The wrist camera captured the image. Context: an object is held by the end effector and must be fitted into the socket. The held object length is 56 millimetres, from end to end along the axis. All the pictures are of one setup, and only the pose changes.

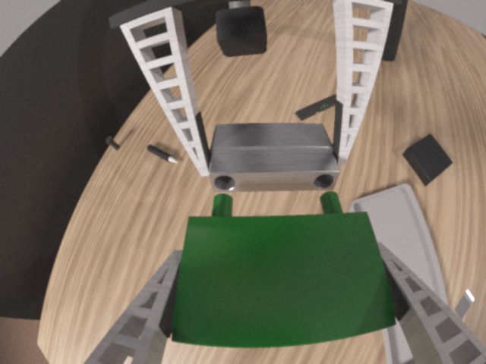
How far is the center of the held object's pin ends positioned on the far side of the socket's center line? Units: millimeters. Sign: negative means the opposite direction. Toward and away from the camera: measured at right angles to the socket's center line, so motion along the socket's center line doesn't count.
0.0

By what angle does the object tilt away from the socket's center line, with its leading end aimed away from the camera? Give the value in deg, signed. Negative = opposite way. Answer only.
0.0

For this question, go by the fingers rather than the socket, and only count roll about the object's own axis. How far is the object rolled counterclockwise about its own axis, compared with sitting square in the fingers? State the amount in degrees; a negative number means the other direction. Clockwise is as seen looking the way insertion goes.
0.0

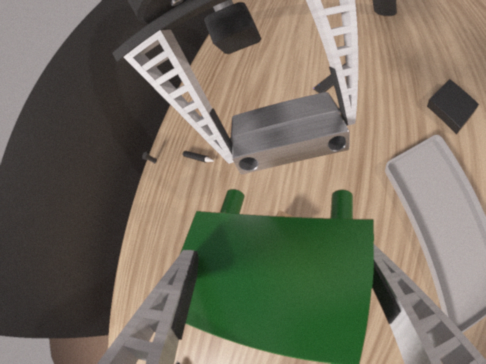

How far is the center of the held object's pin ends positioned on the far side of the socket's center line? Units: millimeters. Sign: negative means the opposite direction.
-2.6

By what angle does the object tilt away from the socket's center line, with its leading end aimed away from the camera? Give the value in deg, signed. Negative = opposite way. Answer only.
-1.8

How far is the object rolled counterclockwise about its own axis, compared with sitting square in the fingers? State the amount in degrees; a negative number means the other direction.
19.4

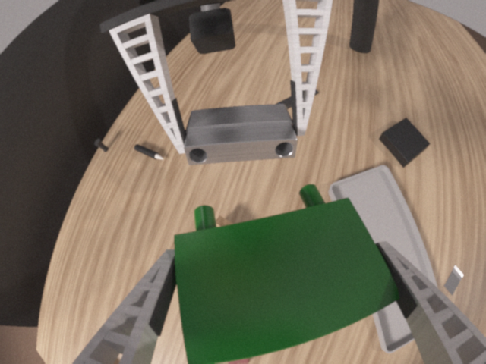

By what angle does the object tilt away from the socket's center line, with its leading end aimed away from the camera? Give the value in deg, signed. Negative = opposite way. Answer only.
0.1

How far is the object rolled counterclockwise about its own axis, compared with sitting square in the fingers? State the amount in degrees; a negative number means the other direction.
0.1

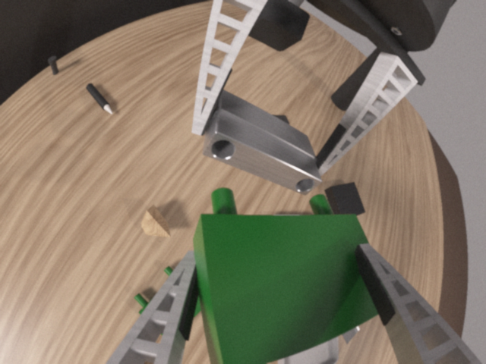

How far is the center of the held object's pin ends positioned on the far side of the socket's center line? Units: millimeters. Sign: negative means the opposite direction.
2.8

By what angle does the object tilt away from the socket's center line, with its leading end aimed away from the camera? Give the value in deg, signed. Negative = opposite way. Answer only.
-3.9

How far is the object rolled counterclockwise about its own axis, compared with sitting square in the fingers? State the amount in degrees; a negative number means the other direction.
-22.4

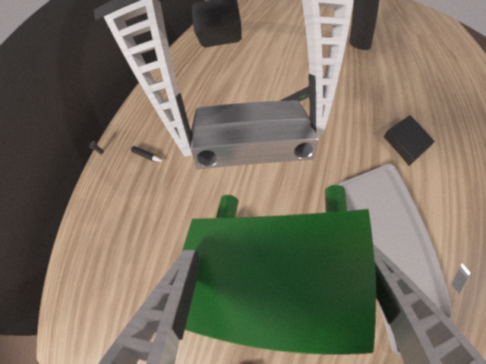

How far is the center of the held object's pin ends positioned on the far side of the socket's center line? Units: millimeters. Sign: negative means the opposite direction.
5.8

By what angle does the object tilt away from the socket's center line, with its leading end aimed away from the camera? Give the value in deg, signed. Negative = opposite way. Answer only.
-2.4

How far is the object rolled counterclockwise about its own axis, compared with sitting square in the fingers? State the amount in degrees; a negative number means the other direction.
19.4

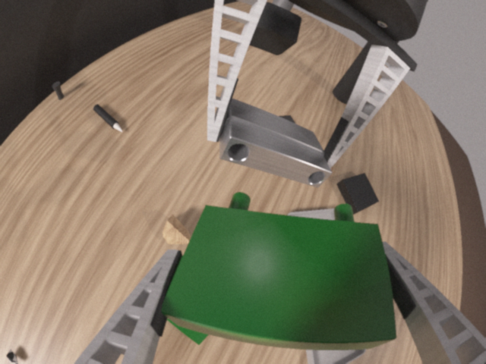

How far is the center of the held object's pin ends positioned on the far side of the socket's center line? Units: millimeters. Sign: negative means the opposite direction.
4.3

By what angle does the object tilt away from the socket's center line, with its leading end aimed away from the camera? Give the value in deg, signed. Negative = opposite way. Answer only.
12.3

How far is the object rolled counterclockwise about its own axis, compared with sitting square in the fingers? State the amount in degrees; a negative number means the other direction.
-0.3
